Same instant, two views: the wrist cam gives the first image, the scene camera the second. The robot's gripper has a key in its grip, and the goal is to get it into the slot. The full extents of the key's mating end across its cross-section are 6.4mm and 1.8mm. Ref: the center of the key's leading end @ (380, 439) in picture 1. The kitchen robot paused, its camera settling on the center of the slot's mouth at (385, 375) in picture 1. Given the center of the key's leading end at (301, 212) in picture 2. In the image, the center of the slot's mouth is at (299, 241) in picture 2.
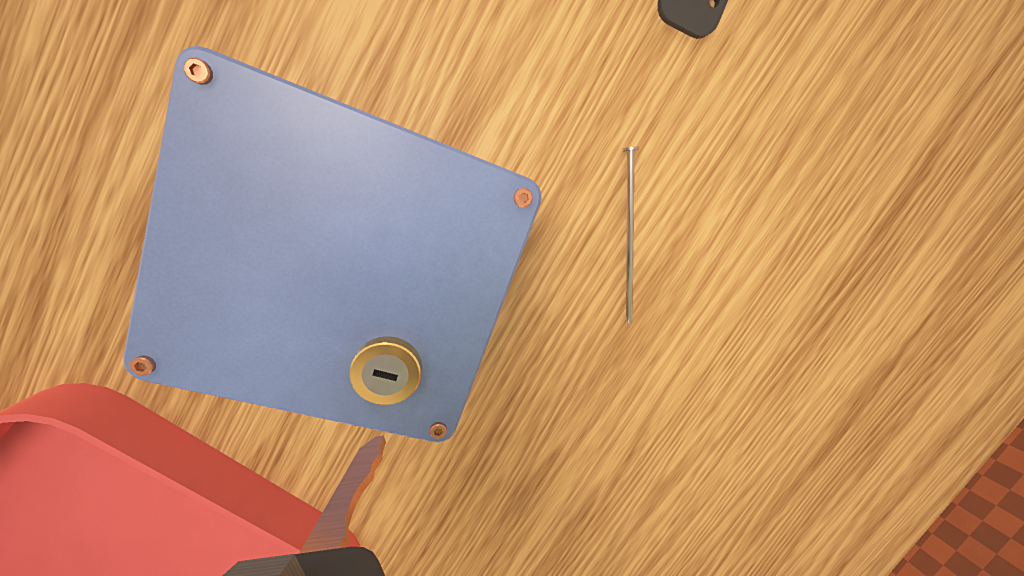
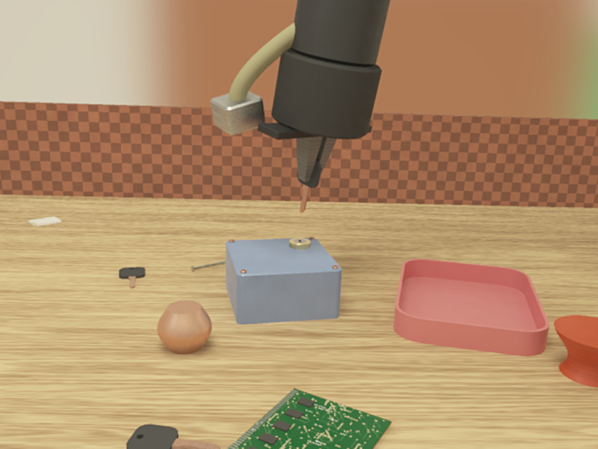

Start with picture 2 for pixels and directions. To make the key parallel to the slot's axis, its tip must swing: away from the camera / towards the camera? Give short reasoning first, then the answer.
If it were straight, the key would be seen about 75° from end-on
It's seen about 69° from end-on
Its tail end leans 75 - 69 = 6° towards the camera, so its tip points away from the camera
Answer: towards

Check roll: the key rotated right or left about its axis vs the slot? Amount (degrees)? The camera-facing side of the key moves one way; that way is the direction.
32° right

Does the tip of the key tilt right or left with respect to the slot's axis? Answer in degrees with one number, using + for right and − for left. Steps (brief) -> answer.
Tip at (301, 212)
20 mm back along its center line: (305, 191)
If it were straight, that would be at (302, 190)
The difference has a component of 3.4 px right
At about 1.15 px/mm, that's 3.4 / 1.15 = 3.0 mm
Its tail end leans asin(3.0 / 20) = 9° that way, so its tip points left
Answer: -9

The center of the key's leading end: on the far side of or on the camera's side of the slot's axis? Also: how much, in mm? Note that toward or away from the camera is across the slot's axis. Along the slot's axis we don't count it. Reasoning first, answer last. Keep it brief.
Picture 2: tip at (301, 212), slot at (299, 241)
Picture 1: tip at (380, 439), slot at (385, 375)
Let g be the gap along the axis, d the offset away from picture 2's camera, and s the offset to the right in picture 2
s ≈ 0.3 mm
In picture 2 it looks 25.3 mm out along the axis: 0.95 g + 0.3 d = 25.3
In picture 1 it looks 3.4 mm across the axis (right is positive): 0.98 d - 0.22 s = 3.4
Solving: g = 25.5 mm, d = 3.5 mm
Answer: 3.5 mm to the far side
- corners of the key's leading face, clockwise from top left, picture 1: (375, 436), (383, 435), (386, 442), (377, 443)
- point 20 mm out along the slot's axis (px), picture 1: (370, 417)
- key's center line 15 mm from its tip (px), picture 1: (350, 498)
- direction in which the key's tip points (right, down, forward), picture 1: [0.02, -0.30, 0.95]
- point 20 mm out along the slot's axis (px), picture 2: (300, 219)
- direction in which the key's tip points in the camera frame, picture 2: [-0.18, 0.91, 0.38]
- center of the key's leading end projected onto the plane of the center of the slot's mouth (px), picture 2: (300, 239)
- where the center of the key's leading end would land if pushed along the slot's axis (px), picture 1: (396, 381)
